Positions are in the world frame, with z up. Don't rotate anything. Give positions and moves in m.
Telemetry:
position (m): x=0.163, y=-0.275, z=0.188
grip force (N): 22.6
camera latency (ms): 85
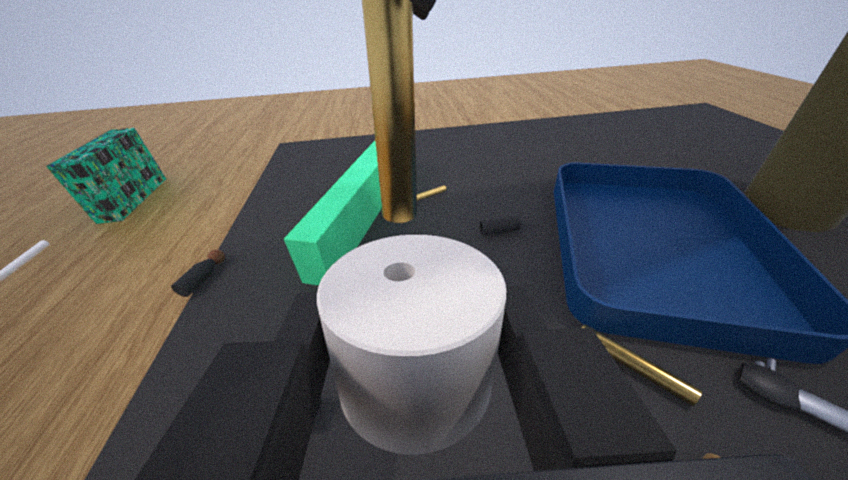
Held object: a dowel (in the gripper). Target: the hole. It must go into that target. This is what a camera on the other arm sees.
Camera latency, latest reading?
85 ms
